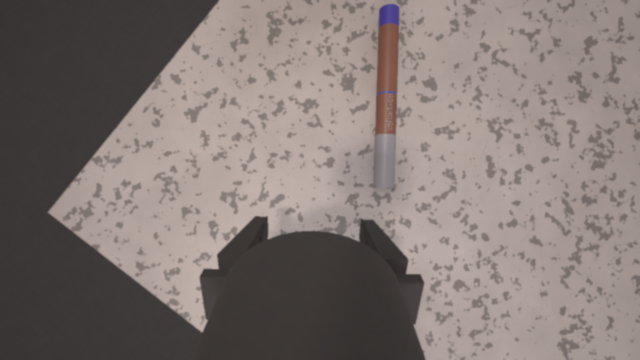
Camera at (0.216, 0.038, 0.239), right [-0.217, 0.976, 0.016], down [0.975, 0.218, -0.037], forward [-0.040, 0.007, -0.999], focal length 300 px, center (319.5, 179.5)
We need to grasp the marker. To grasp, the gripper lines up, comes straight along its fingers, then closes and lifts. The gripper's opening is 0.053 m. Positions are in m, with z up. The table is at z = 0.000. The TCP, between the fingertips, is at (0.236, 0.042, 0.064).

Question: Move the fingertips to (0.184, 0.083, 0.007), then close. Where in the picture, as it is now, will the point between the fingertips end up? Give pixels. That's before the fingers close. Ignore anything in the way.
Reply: (380, 164)

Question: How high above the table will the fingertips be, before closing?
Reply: 0.007 m

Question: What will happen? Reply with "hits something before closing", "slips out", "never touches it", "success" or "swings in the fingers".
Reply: success

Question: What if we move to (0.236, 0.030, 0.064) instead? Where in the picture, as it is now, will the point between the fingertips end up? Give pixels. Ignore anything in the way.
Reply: (292, 222)

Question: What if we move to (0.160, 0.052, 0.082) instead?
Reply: (363, 95)

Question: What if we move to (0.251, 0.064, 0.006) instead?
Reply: (338, 243)

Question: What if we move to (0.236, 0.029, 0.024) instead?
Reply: (296, 216)
